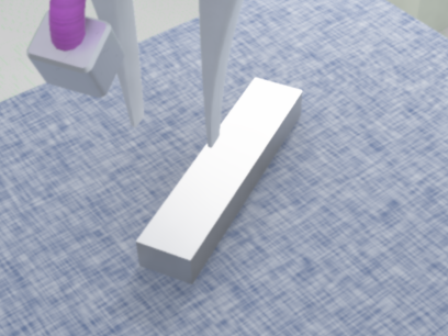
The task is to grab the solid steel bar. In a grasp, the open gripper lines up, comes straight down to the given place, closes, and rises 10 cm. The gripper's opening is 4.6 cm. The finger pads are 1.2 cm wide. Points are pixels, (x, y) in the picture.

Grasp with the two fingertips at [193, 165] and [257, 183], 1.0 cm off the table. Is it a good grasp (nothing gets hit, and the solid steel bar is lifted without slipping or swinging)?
Yes.
